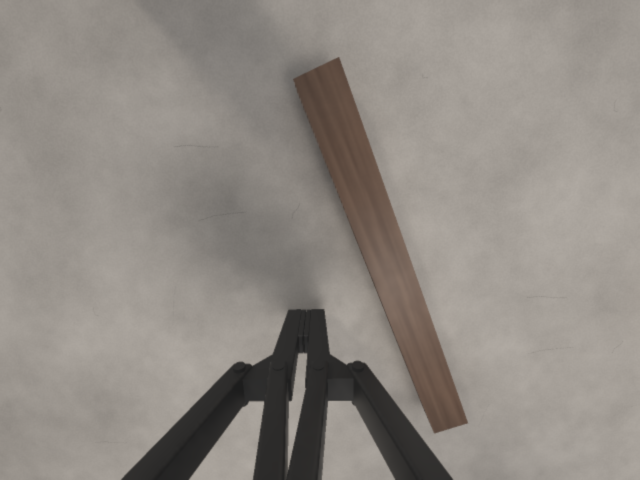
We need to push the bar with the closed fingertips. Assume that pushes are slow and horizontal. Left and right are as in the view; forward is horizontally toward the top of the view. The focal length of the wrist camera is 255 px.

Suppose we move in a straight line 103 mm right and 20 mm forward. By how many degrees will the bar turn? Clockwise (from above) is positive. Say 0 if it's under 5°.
-36

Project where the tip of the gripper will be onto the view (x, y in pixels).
(493, 286)

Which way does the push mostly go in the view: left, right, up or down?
right

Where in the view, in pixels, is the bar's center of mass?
(390, 273)

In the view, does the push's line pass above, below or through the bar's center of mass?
Below it
